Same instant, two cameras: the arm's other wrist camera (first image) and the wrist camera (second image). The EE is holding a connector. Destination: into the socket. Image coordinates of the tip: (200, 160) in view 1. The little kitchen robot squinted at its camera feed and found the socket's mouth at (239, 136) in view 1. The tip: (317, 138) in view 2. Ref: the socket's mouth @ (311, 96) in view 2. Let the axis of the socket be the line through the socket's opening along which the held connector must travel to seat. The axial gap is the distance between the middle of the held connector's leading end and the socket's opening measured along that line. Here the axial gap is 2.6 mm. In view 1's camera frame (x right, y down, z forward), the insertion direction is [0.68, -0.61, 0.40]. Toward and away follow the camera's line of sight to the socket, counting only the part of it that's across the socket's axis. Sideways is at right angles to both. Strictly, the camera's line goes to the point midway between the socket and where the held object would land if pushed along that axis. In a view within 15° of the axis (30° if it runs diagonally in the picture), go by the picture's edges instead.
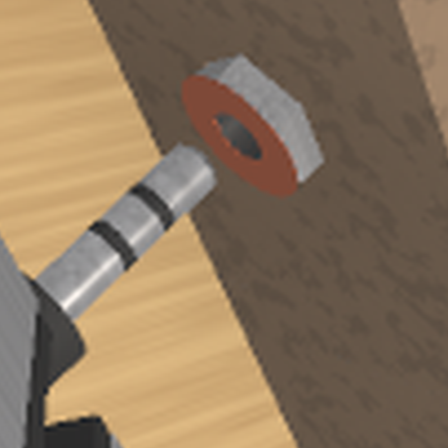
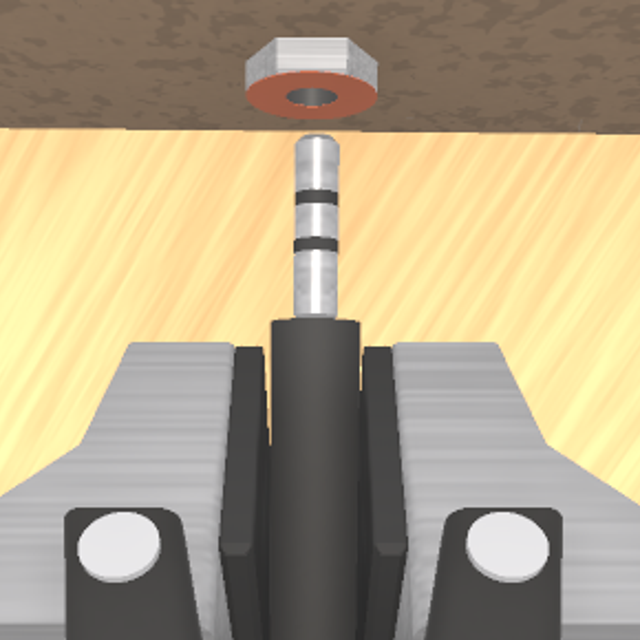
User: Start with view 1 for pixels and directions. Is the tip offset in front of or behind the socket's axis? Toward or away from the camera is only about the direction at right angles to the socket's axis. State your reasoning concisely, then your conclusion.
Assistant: View 1: tip at (200, 160), socket at (239, 136)
View 2: tip at (317, 138), socket at (311, 96)
Let g be the gap along the axis, d the offset away from view 1's camera, and s the offset downward in view 1
s ≈ -0.6 mm
In view 1 it looks 2.9 mm out along the axis: 0.93 g + 0.38 d = 2.9
In view 2 it looks 0.4 mm across the axis (right is positive): 0.71 d + 0.71 s = 0.4
Solving: g = 2.6 mm, d = 1.2 mm
Answer: behind
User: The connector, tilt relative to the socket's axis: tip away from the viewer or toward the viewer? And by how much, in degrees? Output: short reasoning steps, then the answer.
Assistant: Tip at (200, 160)
10 mm back along its center line: (89, 266)
If it were straight, that would be at (89, 266)
The difference has a component of 0.0 px toward the viewer
At about 4.56 px/mm, that's 0.0 / 4.56 = 0.0 mm
Its back end leans asin(0.0 / 10) = 0° that way
Answer: 0°
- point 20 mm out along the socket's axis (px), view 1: (12, 352)
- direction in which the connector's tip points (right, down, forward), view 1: [0.68, -0.61, 0.40]
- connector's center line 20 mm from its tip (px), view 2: (314, 398)
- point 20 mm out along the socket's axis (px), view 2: (309, 364)
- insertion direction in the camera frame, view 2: [0.01, -0.99, -0.14]
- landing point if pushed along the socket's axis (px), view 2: (317, 102)
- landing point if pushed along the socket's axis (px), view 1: (228, 134)
